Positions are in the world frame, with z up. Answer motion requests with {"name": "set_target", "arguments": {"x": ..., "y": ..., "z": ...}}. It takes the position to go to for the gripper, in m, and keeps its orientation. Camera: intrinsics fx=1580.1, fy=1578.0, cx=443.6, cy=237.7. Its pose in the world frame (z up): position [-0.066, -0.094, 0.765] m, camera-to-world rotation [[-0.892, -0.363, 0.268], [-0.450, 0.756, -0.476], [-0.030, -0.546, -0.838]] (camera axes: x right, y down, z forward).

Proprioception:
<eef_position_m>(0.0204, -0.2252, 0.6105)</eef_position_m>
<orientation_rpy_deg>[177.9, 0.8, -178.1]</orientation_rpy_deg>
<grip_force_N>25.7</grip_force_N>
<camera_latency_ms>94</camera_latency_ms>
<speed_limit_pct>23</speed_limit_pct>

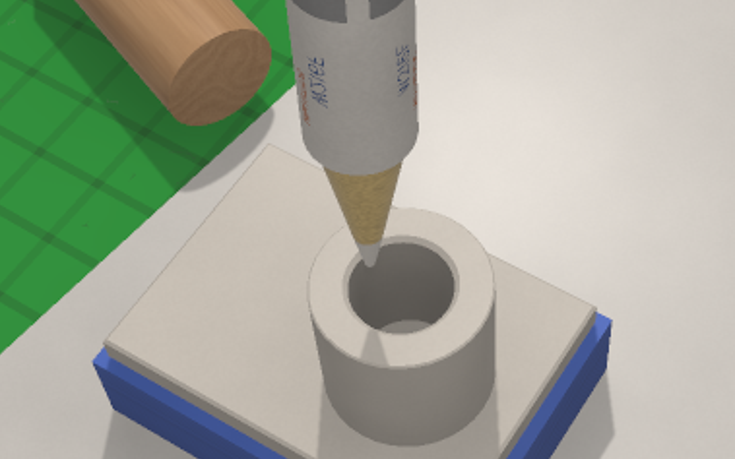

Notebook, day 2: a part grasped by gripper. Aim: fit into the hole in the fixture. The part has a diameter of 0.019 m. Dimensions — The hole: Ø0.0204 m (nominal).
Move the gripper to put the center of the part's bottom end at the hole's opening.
{"name": "set_target", "arguments": {"x": 0.0167, "y": -0.2291, "z": 0.5997}}

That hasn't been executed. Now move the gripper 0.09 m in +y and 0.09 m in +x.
{"name": "set_target", "arguments": {"x": 0.1104, "y": -0.1352, "z": 0.6105}}
